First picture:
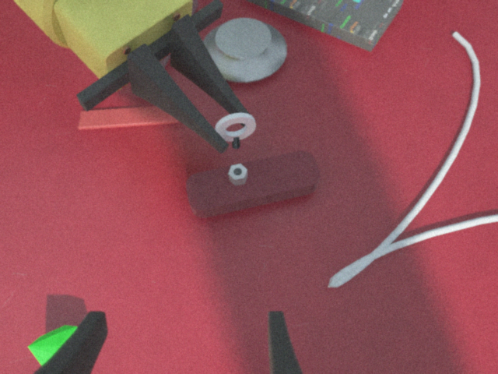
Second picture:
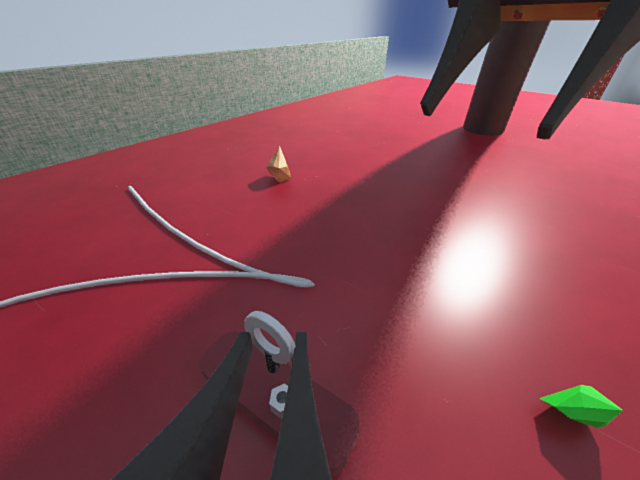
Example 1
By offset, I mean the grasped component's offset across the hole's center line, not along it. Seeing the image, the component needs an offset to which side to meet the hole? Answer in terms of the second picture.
The right
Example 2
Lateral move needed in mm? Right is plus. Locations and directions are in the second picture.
1.4 mm
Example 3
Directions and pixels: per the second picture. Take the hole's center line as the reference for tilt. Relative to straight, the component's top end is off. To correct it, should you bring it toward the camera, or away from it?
toward
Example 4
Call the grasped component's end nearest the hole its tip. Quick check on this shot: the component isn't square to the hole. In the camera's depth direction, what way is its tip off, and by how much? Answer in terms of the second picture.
Toward the camera, 3°
